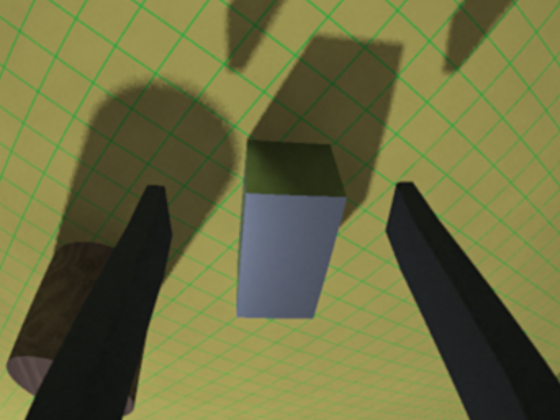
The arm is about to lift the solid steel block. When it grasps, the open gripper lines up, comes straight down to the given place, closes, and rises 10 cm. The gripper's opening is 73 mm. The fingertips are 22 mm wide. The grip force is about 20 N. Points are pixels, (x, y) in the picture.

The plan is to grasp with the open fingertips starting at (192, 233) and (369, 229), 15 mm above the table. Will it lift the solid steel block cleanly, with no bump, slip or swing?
Yes.
